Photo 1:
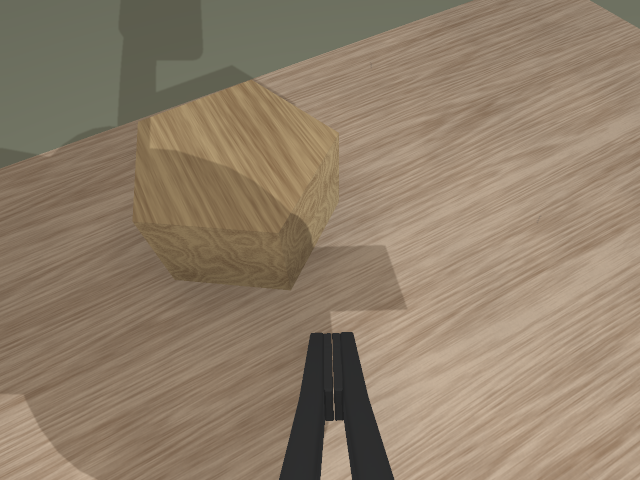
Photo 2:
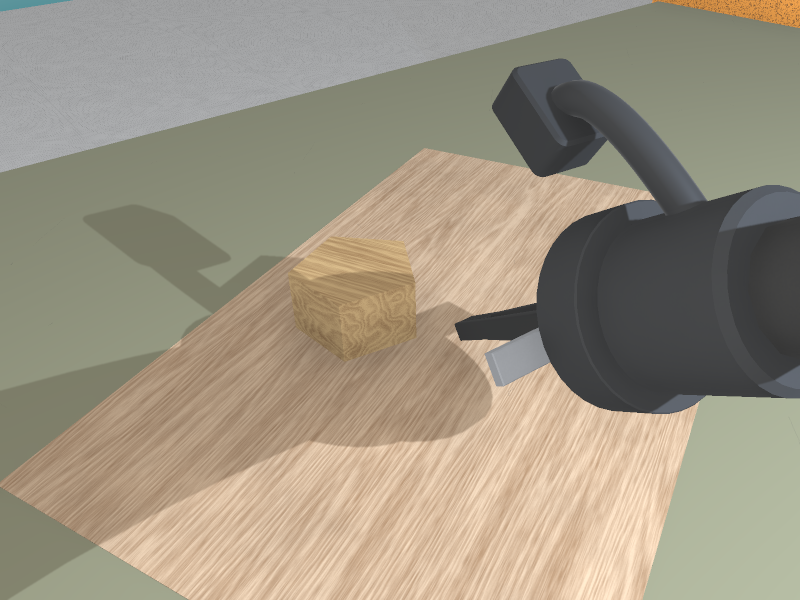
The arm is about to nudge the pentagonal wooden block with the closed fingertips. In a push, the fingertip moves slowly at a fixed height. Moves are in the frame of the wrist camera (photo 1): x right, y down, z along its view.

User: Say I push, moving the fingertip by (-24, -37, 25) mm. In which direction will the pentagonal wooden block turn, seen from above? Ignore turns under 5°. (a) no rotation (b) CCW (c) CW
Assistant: a
